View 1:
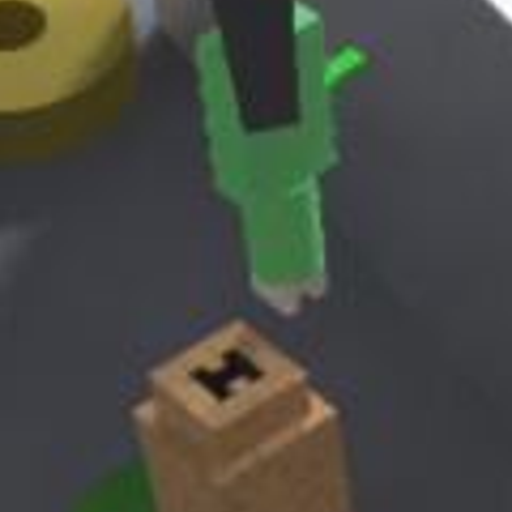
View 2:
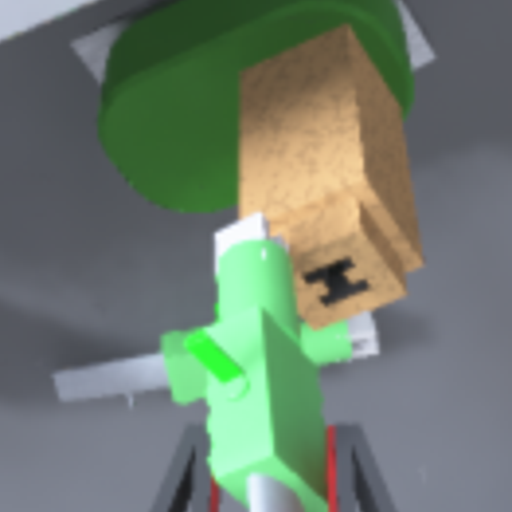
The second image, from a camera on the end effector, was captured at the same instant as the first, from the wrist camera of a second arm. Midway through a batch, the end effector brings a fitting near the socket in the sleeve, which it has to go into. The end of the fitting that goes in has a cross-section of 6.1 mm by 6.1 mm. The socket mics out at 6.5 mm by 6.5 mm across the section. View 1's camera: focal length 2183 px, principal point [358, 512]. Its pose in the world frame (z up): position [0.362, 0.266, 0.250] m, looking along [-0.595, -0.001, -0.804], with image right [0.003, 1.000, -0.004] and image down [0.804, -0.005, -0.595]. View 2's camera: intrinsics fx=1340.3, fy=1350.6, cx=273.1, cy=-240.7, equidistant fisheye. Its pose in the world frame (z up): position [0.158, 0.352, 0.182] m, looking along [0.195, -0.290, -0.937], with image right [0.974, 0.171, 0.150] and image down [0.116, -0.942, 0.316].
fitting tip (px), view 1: [290, 291]
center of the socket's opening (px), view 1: [227, 374]
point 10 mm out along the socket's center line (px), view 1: [214, 308]
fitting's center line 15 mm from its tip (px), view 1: [278, 194]
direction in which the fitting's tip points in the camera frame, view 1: [0.07, 0.65, 0.76]
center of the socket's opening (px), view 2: [336, 282]
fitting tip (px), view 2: [252, 238]
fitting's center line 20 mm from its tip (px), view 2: [263, 364]
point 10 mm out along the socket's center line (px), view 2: [341, 342]
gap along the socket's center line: 2 mm
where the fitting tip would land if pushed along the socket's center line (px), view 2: [252, 228]
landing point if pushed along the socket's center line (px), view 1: [292, 302]
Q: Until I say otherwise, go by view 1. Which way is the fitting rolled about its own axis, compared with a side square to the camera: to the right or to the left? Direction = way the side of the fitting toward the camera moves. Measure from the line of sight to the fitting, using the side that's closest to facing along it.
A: right
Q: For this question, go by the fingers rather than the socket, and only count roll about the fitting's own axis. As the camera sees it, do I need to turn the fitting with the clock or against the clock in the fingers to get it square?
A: with
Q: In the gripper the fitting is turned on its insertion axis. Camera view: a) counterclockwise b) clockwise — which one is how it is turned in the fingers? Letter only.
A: a
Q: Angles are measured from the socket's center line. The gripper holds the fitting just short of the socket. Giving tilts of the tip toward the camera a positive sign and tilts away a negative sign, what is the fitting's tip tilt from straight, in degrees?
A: -3°
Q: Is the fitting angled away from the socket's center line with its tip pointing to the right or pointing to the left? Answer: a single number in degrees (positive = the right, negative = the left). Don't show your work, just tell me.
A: -1
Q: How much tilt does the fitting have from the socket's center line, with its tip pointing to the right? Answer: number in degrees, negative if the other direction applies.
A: -1
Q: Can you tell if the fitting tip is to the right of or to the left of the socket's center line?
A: right
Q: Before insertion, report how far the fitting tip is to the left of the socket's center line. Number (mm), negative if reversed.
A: -9
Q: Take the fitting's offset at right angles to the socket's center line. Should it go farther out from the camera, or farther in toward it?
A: Farther in toward the camera, 10 mm.
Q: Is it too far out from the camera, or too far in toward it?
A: Too far out from the camera, 10 mm.
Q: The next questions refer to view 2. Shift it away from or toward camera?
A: Away
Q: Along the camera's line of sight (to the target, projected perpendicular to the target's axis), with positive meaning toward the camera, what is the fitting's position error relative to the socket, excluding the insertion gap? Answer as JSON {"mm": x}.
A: {"mm": 10}
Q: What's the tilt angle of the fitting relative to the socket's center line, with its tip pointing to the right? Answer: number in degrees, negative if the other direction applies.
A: -3
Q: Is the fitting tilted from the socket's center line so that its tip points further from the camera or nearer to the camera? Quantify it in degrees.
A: 1 degree further
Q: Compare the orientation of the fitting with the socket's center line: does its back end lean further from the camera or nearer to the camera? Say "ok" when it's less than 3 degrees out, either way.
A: ok
